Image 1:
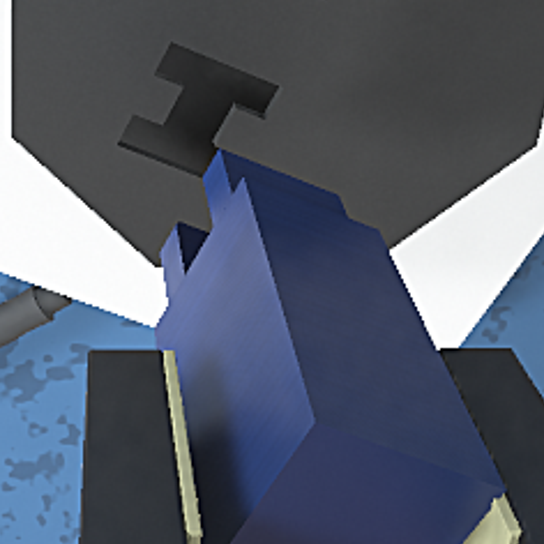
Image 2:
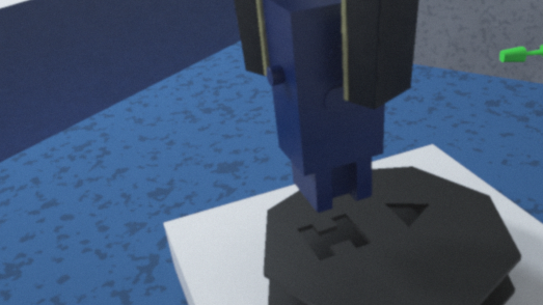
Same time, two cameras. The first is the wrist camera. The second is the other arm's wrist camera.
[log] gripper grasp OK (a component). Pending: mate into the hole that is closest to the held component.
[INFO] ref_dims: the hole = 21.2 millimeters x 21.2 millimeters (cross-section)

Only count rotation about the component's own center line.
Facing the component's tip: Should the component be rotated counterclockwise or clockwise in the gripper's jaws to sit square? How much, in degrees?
clockwise, 24°
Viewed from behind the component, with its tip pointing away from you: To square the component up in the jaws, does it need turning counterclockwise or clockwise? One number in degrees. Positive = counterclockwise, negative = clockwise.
24
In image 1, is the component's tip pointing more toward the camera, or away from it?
away
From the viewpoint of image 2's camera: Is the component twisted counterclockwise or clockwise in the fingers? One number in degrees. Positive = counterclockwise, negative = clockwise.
-24
